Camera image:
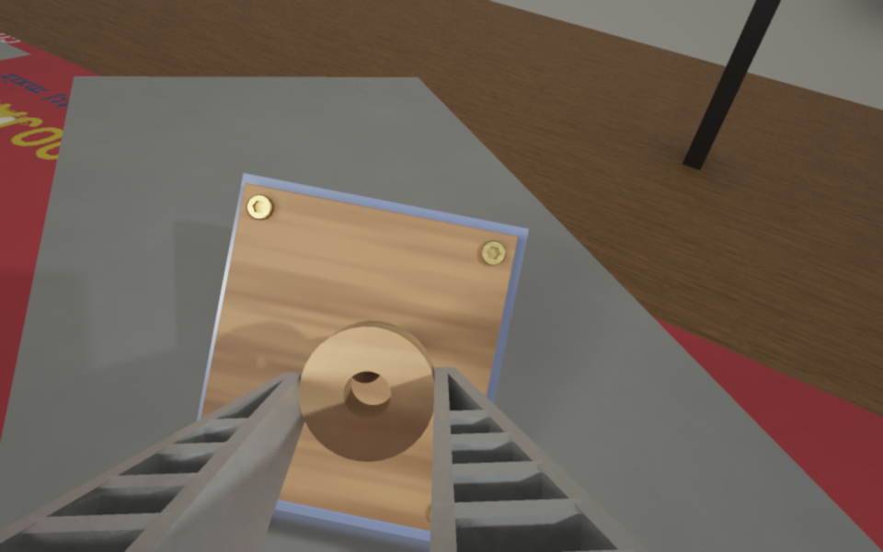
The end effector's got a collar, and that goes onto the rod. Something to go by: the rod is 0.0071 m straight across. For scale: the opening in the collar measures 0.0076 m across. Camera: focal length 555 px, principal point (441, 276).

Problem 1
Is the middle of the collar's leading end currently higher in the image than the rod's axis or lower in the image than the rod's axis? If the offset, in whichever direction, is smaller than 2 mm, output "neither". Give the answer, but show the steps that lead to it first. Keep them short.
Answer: Leading end at (373, 383), rod at (364, 365)
Gap along the axis ≈ 11.8 mm
Pushed straight on, it lands at (382, 370)
Its miss has a component of 4.5 px toward the bottom of the picture
Scale that way ≈ 5.16 px/mm
Offset = 4.5 / 5.16 = 0.9 mm
Answer: neither

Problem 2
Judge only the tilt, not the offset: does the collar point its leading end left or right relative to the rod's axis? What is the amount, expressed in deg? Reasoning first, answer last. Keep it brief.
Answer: Leading end at (373, 383)
10 mm back along its center line: (364, 399)
If it were straight, that would be at (363, 396)
The difference has a component of 1.5 px right
At about 6.48 px/mm, that's 1.5 / 6.48 = 0.2 mm
Its back end leans asin(0.2 / 10) = 1° that way, so its leading end points left
Answer: 1° left

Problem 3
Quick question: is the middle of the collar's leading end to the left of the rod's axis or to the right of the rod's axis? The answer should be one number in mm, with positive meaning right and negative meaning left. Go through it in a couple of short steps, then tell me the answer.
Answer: Leading end at (373, 383), rod at (364, 365)
Gap along the axis ≈ 11.8 mm
Pushed straight on, it lands at (382, 370)
Its miss has a component of 17.4 px right
Scale that way ≈ 5.16 px/mm
Offset = 17.4 / 5.16 = 3.4 mm
Answer: 3.4
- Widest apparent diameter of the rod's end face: 30 px
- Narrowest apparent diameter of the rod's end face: 30 px
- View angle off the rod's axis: 14°
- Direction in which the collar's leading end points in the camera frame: [0.00, -0.05, 1.00]
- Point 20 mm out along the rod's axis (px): (344, 388)
